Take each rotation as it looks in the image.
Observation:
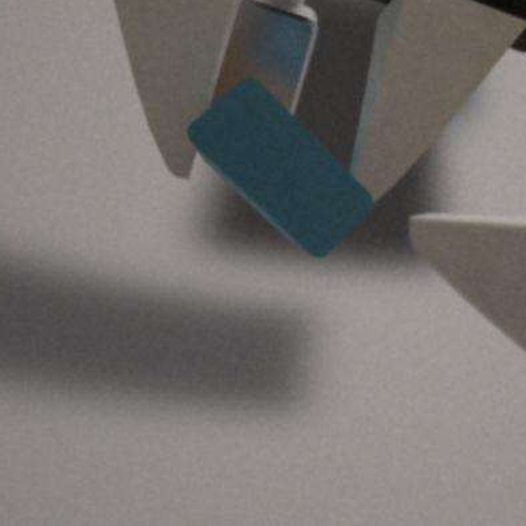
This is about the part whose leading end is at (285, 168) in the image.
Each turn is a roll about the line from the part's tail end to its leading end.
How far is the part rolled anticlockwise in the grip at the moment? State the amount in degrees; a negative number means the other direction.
-32
